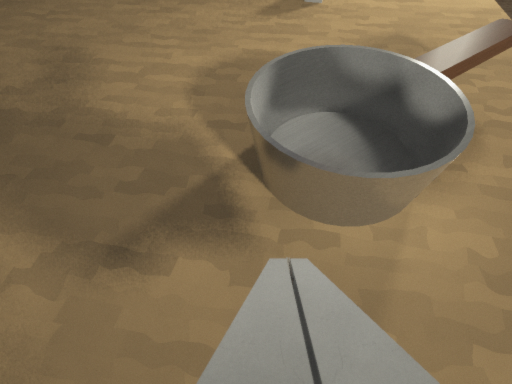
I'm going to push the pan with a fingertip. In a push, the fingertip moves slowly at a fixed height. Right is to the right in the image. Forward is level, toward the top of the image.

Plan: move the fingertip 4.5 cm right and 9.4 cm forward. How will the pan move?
It slides along with almost no turn.

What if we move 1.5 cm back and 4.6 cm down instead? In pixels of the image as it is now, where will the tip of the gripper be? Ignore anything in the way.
(284, 331)

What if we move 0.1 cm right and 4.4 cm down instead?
(284, 299)

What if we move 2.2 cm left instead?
(234, 263)

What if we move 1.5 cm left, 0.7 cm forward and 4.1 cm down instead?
(254, 284)

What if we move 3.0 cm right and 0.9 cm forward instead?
(357, 241)

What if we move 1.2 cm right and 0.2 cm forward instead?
(317, 258)

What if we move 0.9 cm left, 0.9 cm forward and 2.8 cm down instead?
(266, 270)
